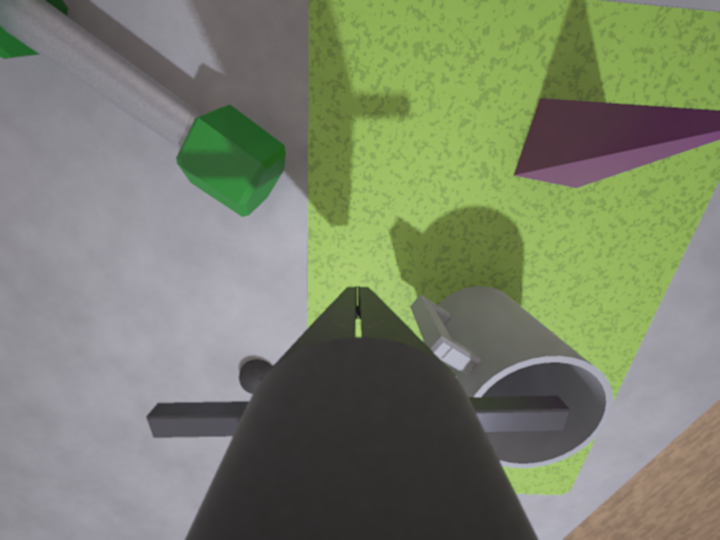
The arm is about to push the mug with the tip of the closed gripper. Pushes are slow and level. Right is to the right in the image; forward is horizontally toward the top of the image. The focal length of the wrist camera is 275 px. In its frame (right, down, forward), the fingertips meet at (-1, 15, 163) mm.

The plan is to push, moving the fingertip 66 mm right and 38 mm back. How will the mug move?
It slides along with almost no turn.

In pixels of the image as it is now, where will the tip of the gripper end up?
(460, 348)

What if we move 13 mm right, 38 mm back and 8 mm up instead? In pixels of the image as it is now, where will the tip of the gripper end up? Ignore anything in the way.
(379, 356)

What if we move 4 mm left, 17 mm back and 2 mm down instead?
(352, 318)

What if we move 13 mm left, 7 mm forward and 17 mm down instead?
(337, 274)
